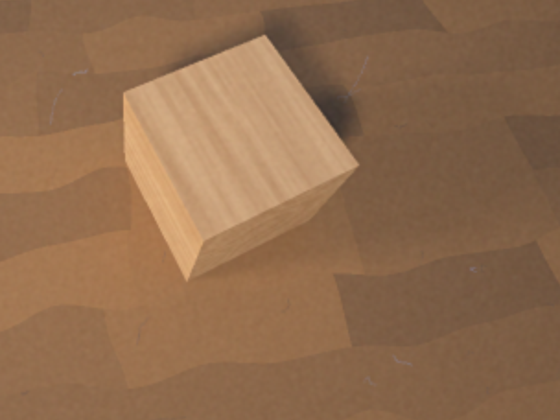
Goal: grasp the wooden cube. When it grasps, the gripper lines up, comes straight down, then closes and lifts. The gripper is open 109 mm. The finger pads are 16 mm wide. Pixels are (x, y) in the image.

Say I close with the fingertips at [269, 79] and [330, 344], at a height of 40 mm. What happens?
A finger hits the wooden cube on the way in.
